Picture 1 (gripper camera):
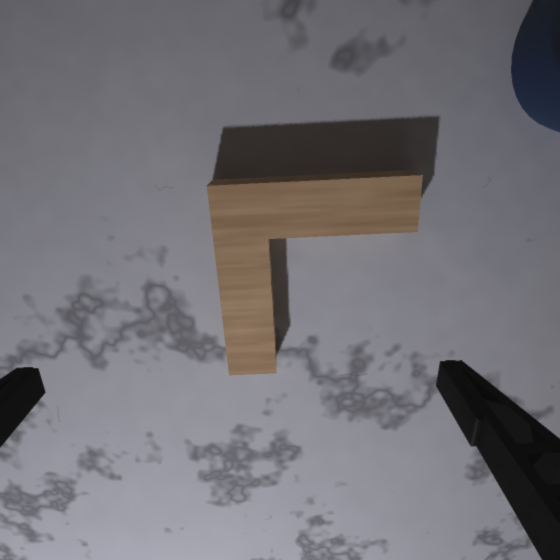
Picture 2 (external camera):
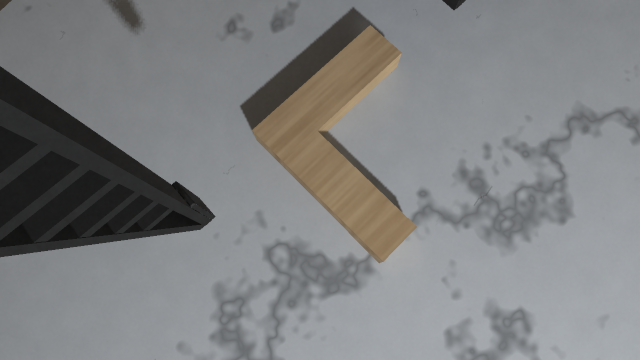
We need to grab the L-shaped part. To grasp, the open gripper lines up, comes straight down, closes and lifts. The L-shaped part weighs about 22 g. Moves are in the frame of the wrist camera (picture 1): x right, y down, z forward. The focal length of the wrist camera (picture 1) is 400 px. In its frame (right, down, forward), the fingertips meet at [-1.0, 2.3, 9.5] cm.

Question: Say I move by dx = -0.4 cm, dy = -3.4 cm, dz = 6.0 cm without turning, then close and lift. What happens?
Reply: It's held firmly, and lifts cleanly.

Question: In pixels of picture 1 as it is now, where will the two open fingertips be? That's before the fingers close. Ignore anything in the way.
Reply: [124, 254] and [365, 250]

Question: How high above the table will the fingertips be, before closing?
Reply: 0.8 cm

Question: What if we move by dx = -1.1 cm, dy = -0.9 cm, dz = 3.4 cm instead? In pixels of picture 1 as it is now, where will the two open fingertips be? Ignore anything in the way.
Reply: [71, 326] and [361, 321]
